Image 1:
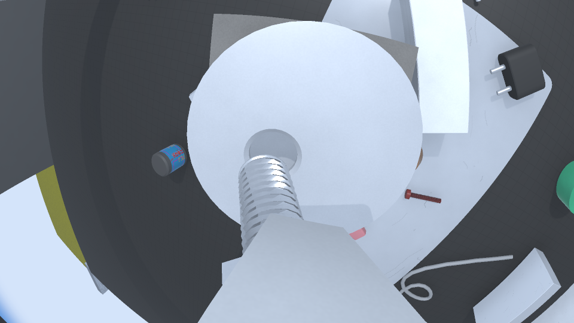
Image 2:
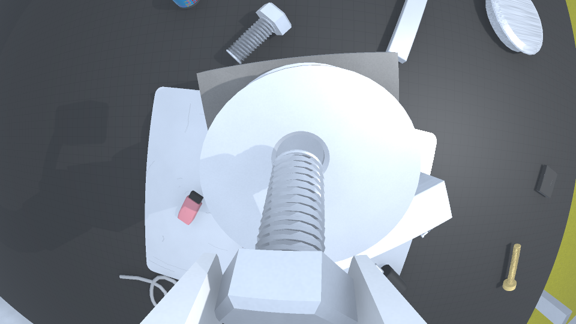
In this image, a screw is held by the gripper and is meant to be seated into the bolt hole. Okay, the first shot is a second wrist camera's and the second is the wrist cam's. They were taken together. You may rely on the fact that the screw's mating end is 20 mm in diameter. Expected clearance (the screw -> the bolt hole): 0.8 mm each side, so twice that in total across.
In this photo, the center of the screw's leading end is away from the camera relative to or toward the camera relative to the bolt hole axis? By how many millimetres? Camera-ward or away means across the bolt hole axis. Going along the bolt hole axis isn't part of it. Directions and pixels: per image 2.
toward, 2 mm

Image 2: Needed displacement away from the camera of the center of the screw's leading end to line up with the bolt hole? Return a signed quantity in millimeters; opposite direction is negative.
2

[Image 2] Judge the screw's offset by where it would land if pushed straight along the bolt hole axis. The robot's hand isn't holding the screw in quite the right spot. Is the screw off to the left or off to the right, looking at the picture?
It's off to the left.

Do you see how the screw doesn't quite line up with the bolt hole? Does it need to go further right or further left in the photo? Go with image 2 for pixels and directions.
It needs to go further right.

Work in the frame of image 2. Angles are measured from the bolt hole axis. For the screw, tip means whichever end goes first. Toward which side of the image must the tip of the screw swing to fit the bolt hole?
Left

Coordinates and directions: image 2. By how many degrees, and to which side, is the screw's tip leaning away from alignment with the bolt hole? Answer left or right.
7.0 degrees, right

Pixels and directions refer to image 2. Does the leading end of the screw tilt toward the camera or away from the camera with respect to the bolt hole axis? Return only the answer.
toward

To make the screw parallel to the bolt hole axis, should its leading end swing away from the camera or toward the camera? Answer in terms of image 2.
away
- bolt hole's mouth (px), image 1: (272, 156)
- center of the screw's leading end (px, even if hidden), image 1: (263, 174)
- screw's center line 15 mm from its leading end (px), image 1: (268, 200)
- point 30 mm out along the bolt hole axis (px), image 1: (264, 195)
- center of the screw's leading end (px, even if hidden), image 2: (298, 169)
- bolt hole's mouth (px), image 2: (300, 159)
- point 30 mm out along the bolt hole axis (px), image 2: (304, 195)
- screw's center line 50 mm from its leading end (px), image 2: (285, 295)
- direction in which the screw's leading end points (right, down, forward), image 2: [0.09, -0.62, 0.78]
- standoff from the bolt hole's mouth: 14 mm
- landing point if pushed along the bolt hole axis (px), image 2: (296, 155)
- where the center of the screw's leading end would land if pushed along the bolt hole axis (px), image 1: (267, 159)
